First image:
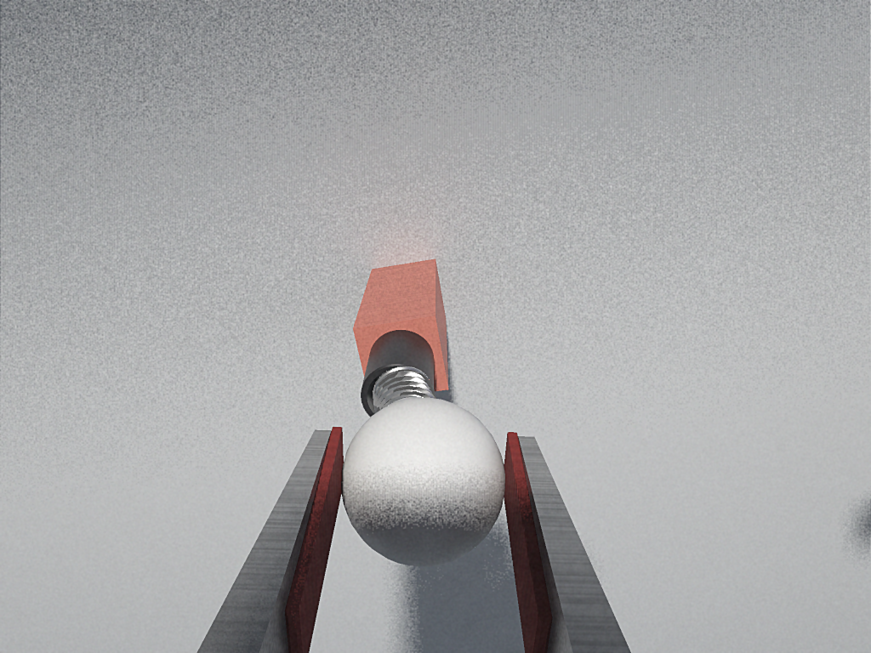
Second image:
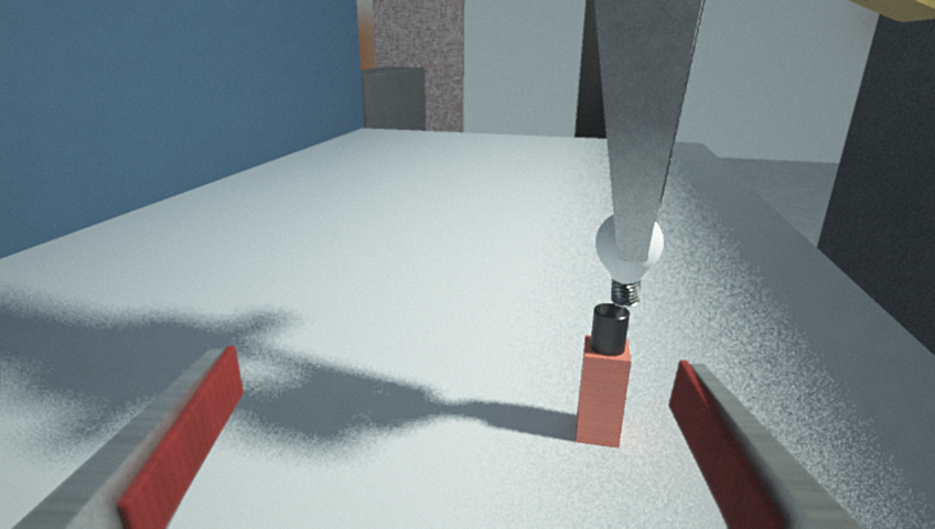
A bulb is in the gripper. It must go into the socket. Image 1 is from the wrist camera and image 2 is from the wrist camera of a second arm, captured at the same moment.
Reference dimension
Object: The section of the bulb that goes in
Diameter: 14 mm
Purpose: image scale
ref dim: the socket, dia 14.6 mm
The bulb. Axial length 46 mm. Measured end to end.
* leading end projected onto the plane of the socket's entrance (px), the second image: [623, 313]
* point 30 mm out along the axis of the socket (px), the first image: [388, 471]
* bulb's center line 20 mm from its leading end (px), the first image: [414, 442]
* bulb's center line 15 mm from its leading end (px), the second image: [626, 273]
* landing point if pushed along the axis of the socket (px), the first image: [404, 376]
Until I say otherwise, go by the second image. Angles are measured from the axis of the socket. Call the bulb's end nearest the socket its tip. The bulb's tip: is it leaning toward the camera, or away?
away
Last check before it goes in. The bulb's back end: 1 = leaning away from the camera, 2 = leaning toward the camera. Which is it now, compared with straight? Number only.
2
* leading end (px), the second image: [625, 299]
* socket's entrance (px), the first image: [397, 397]
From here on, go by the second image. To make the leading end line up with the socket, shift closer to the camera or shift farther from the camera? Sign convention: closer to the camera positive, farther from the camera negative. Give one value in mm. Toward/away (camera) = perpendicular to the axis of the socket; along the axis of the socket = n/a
-2
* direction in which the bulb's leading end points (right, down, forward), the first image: [-0.17, -0.42, 0.89]
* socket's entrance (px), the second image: [611, 310]
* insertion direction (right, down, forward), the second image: [-0.01, 0.93, 0.38]
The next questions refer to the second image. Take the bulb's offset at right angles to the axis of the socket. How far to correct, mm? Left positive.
6 mm
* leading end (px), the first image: [402, 391]
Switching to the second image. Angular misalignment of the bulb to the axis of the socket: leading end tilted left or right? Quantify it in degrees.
3.2° right
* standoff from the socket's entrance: 8 mm
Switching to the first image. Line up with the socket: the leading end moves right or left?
left
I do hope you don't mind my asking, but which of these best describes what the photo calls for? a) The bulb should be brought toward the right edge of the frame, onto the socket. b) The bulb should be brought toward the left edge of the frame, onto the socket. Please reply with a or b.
b
